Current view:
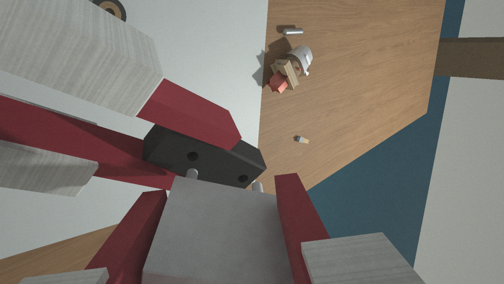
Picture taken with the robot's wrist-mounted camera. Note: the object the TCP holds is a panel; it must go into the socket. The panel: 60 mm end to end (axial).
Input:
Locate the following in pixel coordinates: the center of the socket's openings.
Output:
(219, 168)
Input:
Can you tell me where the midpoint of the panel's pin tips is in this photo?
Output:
(225, 178)
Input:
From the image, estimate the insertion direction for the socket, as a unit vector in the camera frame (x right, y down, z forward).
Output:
[-0.24, -0.64, 0.74]
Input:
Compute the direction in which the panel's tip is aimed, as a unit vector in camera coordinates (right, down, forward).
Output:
[-0.06, -0.43, 0.90]
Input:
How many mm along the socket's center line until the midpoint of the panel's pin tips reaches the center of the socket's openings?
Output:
5.7 mm
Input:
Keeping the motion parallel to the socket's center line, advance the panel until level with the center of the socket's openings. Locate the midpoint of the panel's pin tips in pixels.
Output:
(223, 170)
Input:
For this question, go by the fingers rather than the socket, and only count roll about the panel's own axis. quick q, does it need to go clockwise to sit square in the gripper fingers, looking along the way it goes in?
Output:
no
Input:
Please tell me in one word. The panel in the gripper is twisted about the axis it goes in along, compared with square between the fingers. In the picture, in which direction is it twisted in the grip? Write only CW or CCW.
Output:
CW
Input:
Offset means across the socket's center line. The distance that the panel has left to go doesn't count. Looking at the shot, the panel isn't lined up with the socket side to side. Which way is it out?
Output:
Right
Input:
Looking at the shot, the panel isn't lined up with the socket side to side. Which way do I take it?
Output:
Left
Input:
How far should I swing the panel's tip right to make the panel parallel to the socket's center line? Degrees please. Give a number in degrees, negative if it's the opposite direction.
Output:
-8.5
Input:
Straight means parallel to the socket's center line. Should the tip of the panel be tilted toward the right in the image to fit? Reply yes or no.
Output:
no
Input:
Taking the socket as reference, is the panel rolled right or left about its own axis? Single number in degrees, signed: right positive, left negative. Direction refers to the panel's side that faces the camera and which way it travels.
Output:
-24.8
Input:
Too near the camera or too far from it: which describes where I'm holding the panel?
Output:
Too far from it.
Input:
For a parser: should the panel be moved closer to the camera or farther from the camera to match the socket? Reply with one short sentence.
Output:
It should be moved closer to the camera.
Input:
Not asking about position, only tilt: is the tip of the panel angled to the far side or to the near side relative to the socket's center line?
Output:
Far side
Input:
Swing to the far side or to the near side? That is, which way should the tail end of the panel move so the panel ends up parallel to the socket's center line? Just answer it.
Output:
Far side
